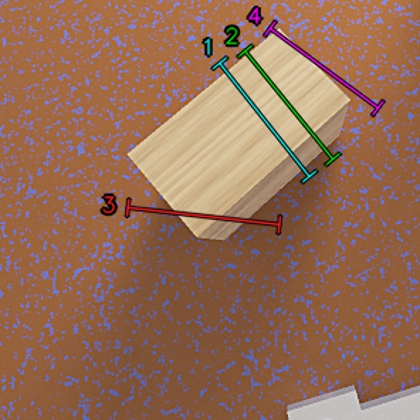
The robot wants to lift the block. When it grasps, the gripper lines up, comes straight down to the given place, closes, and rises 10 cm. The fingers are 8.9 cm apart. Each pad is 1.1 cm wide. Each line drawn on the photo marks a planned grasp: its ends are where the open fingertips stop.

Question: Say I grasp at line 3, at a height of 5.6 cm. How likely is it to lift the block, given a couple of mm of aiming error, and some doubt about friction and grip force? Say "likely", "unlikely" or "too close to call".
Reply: unlikely
